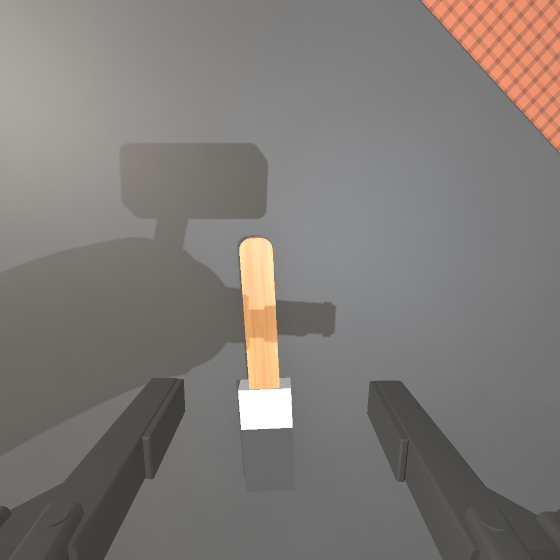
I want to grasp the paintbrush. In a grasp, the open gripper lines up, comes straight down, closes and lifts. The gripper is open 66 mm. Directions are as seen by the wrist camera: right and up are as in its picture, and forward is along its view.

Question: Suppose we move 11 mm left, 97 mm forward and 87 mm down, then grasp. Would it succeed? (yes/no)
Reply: yes

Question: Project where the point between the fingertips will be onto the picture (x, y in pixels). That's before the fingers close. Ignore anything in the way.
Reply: (261, 476)

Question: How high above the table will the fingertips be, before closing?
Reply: 4 mm

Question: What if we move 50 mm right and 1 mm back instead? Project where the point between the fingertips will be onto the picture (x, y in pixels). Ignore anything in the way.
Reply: (415, 397)
